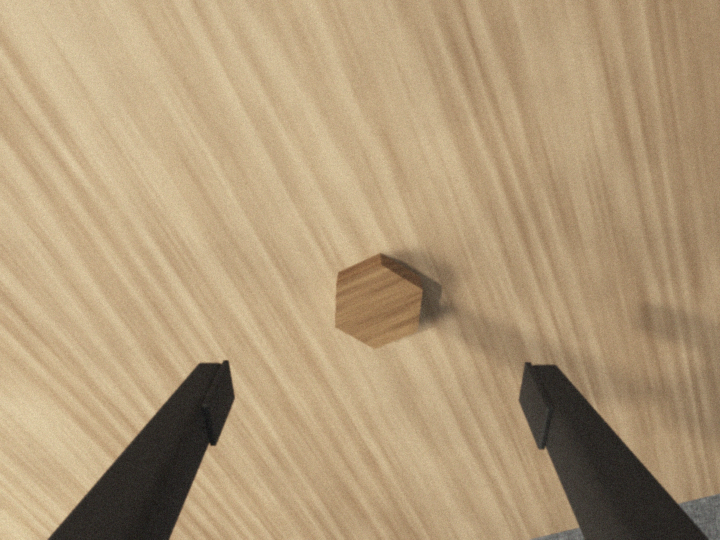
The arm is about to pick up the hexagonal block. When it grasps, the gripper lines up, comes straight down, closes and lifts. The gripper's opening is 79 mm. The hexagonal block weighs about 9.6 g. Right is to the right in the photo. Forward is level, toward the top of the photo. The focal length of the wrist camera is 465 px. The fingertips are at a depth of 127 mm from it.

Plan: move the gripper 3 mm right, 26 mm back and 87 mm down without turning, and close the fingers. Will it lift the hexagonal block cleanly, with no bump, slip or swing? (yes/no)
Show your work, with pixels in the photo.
Open fingertips: [297, 305] and [466, 305]
Their height above the table: 4 mm
Way in: clear.
The fingers overlap it by 9 mm from their tips.
Width at the pads: 37 mm
Once gripped, the pads press on it head-on.
Weight: about 9.6 g
Center of mass: [377, 301], 3 mm horizontally from the middle of where it's gripped
The pads can hold that.
Answer: yes
